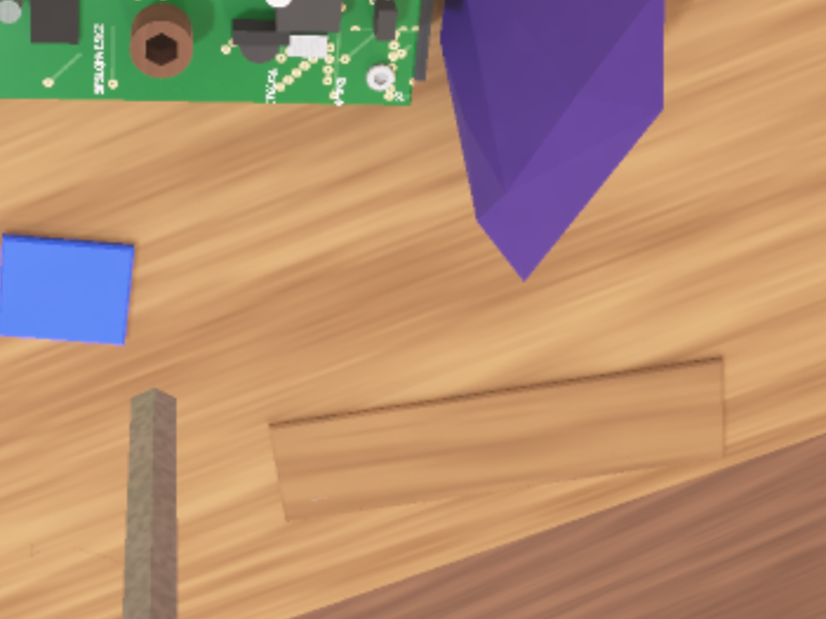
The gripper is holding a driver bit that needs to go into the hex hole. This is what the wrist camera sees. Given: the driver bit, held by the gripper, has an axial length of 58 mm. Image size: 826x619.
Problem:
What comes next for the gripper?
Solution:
It's lined up and straight, so guide it straight in.

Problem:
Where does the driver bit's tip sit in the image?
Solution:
(153, 406)

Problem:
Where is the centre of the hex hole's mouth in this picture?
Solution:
(161, 49)

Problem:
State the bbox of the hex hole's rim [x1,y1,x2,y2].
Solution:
[145, 33, 177, 65]

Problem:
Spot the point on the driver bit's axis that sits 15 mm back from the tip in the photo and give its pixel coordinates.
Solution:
(151, 513)

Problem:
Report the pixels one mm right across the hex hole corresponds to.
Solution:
6.7

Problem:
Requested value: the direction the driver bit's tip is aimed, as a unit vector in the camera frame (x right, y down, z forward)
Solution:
[-0.05, -0.43, 0.90]

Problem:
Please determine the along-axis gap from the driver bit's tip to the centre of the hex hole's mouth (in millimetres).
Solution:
86

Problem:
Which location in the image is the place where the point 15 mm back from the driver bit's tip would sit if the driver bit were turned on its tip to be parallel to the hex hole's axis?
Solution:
(151, 512)

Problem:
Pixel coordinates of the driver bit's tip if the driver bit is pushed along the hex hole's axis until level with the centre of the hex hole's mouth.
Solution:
(161, 49)

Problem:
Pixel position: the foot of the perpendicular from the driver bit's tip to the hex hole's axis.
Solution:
(153, 407)
